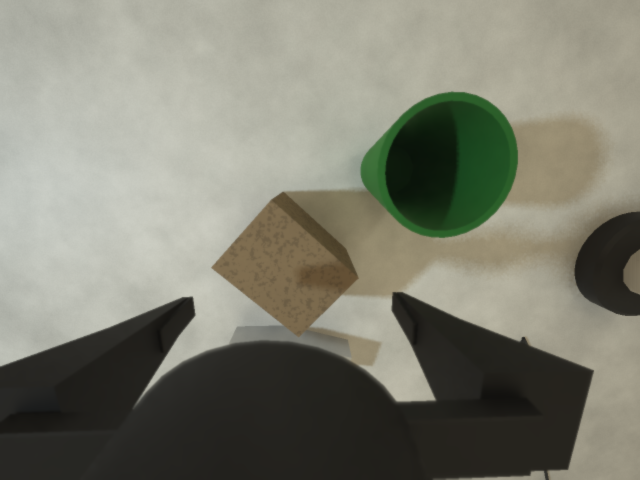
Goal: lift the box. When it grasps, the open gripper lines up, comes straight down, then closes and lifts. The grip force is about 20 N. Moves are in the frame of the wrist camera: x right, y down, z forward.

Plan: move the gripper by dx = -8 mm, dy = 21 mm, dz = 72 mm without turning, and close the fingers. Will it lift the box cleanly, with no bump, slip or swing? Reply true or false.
false

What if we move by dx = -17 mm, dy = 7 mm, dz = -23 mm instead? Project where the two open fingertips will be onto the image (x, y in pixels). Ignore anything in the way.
(124, 337) and (364, 331)

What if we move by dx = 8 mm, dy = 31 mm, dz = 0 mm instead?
(211, 371) and (409, 365)

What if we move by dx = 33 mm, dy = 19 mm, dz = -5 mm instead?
(261, 350) and (465, 344)

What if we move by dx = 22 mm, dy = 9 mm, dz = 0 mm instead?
(241, 325) and (437, 320)

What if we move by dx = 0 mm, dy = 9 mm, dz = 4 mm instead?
(198, 322) and (389, 317)

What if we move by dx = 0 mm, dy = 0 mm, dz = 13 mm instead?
(205, 300) and (385, 295)

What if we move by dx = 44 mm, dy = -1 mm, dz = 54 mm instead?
(297, 285) and (436, 282)

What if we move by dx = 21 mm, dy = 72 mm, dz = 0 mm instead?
(238, 458) and (435, 451)
